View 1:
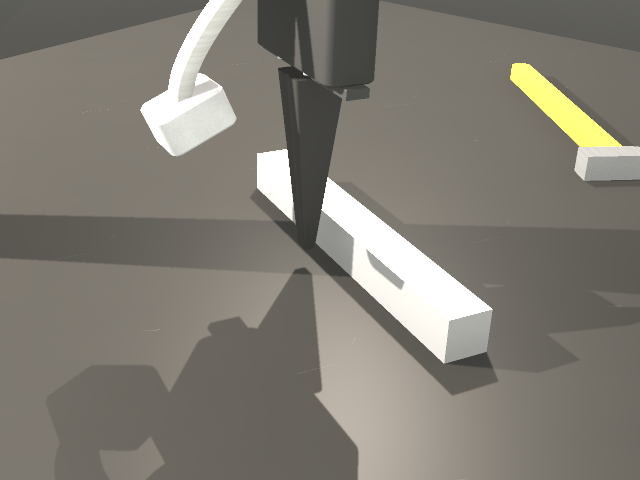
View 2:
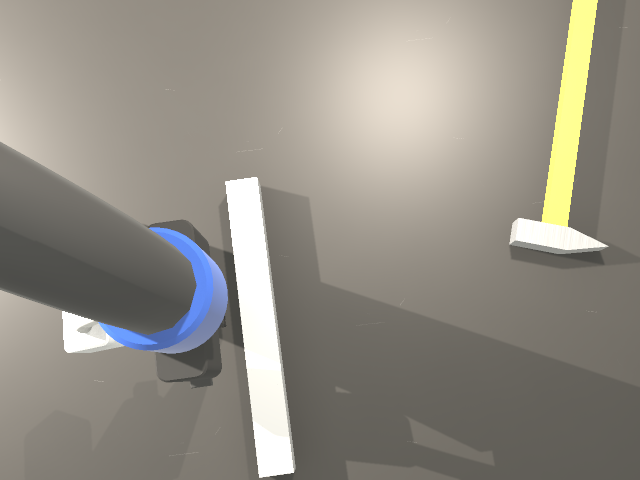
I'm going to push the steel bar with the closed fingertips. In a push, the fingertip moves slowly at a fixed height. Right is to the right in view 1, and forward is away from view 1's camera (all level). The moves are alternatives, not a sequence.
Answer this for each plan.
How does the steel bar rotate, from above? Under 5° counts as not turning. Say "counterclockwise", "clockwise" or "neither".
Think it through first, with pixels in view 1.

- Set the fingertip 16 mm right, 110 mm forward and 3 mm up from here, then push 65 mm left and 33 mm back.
Center of mass: (355, 238)
Path: (329, 174) to (238, 190)
Looking along the push, its line passes 96 mm right of the center of mass.
Pushing on the right turns it counterclockwise.
Answer: counterclockwise

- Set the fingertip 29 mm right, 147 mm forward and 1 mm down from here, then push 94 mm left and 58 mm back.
Center of mass: (355, 238)
Path: (346, 160) to (217, 187)
Looking along the push, its line passes 118 mm right of the center of mass.
Pushing on the right turns it counterclockwise.
Answer: counterclockwise

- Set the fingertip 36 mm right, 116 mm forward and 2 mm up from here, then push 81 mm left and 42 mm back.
Center of mass: (355, 238)
Path: (356, 174) to (244, 193)
Looking along the push, its line passes 92 mm right of the center of mass.
Pushing on the right turns it counterclockwise.
Answer: counterclockwise

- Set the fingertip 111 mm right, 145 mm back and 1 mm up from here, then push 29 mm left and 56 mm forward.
Center of mass: (355, 238)
Path: (523, 385) to (451, 323)
The line of the push goes through the center of mass.
That leaves almost no lever to turn it.
Answer: neither

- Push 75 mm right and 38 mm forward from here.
Center of mass: (355, 238)
Path: (306, 246) to (416, 223)
Looking along the push, its line passes 5 mm left of the center of mass.
Pushing on the left turns it clockwise.
Answer: clockwise

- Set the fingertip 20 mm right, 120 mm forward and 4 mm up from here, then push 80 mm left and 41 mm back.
Center of mass: (355, 238)
Path: (334, 168) to (223, 186)
Looking along the push, its line passes 103 mm right of the center of mass.
Pushing on the right turns it counterclockwise.
Answer: counterclockwise

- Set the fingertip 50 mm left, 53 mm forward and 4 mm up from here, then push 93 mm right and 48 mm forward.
Center of mass: (355, 238)
Path: (234, 203) to (365, 180)
Looking along the push, its line passes 76 mm left of the center of mass.
Pushing on the left turns it clockwise.
Answer: clockwise

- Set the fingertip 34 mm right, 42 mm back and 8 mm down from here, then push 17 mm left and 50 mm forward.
Center of mass: (355, 238)
Path: (361, 292) to (331, 252)
Looking along the push, its line passes 15 mm left of the center of mass.
The fingertip meets that side 82° from head-on, so it slides along it, and the force ends up near the center of mass.
Answer: neither
